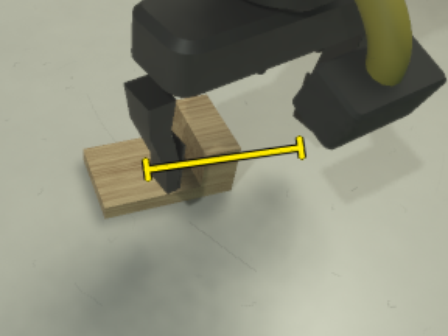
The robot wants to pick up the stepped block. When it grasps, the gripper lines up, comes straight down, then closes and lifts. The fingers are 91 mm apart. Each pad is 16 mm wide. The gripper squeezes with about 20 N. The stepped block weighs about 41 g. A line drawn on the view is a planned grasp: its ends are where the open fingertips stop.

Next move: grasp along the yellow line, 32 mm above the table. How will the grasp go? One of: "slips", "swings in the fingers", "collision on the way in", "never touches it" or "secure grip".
secure grip
